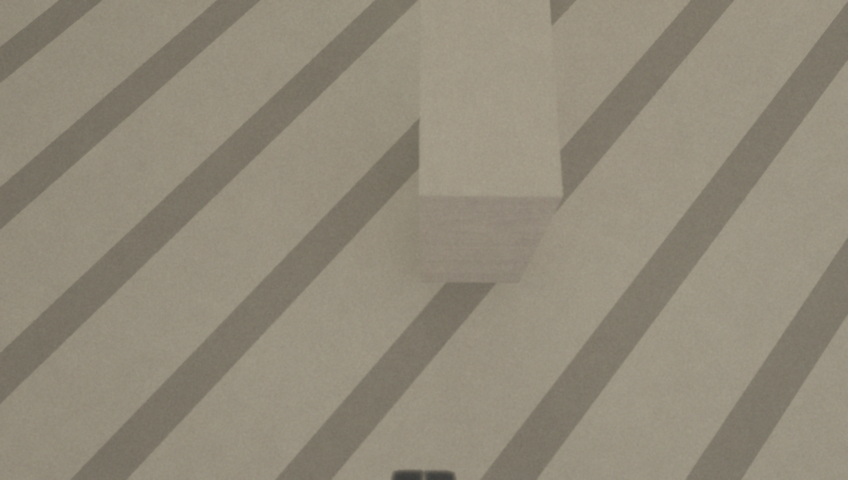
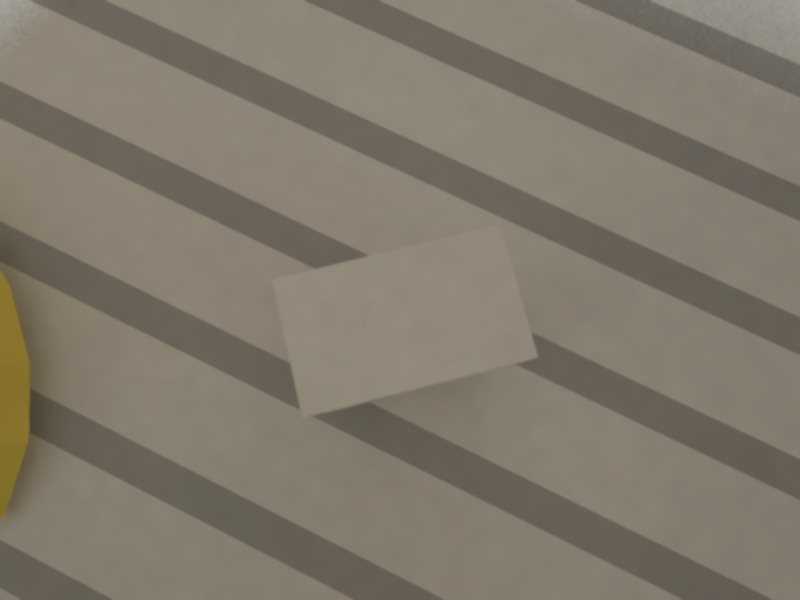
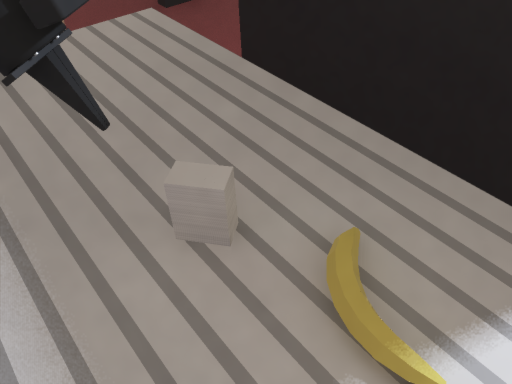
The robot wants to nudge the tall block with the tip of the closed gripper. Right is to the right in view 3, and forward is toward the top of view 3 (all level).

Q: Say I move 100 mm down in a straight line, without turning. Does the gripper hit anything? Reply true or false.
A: false
